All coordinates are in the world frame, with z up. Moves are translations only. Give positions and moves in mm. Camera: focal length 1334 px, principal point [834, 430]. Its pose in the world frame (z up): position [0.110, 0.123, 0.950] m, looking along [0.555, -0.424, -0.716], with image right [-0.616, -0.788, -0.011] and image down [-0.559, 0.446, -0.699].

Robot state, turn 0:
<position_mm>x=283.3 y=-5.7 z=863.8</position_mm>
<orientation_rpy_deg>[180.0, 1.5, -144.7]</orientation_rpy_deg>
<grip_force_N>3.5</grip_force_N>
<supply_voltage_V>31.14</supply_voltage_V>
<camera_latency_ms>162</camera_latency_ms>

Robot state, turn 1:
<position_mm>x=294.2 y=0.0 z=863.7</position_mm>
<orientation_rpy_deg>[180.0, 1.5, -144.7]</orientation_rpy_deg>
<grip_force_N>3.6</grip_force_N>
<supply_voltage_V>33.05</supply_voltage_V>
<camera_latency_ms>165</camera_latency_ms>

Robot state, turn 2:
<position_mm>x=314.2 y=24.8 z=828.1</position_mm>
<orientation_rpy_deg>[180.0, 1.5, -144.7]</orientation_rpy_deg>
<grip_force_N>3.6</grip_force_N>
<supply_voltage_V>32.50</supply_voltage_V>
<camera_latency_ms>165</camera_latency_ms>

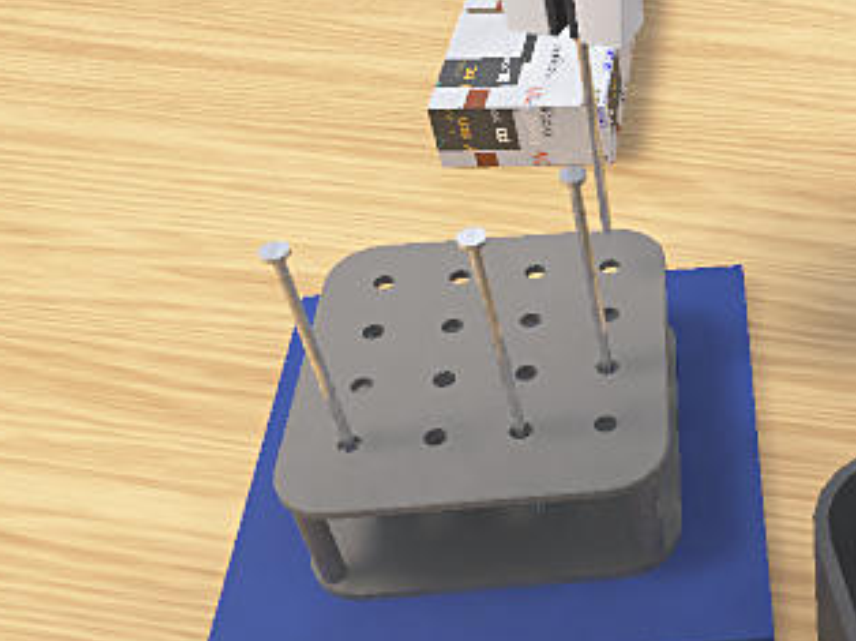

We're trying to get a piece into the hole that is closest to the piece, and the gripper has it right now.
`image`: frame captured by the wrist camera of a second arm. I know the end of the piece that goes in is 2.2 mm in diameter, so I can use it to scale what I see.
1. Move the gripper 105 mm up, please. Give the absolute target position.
x=314.2 y=24.8 z=933.1
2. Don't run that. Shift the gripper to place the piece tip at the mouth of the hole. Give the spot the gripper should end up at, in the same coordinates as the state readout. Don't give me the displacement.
x=316.7 y=24.3 z=818.7
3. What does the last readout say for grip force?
3.6 N
